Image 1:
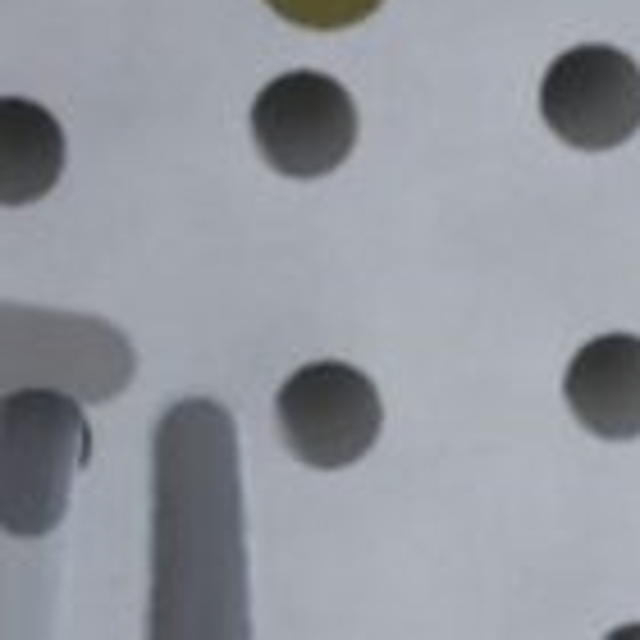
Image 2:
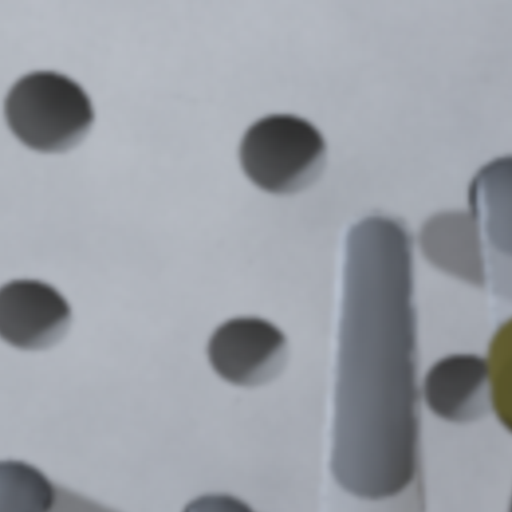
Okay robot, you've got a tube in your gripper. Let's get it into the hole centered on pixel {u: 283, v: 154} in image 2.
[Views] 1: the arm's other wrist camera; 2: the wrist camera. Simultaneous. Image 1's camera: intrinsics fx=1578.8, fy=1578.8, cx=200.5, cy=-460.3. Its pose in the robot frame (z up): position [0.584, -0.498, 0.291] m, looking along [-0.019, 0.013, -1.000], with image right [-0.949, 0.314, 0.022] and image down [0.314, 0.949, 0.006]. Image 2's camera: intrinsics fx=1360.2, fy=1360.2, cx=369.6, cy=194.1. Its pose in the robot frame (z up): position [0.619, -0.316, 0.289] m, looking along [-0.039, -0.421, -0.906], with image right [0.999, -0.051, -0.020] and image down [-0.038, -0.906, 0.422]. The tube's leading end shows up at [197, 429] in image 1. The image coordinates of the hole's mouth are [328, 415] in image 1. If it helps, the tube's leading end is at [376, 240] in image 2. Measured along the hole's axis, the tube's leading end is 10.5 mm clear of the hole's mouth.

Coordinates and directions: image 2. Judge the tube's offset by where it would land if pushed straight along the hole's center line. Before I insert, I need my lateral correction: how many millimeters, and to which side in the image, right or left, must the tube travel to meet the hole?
15 mm, left
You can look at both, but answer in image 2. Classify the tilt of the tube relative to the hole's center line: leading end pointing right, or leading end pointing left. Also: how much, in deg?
left, 1°
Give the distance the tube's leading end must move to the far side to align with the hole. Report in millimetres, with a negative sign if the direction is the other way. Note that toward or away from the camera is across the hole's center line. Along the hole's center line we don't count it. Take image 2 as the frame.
-7
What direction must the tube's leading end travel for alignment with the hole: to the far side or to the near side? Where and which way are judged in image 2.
near side
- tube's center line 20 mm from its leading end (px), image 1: [199, 547]
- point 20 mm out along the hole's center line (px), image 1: [347, 522]
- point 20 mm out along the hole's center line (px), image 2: [271, 214]
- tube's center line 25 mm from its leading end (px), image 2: [375, 331]
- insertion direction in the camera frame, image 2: [0.02, -0.42, 0.91]
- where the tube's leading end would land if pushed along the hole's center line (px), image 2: [377, 208]
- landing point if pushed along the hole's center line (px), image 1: [195, 378]
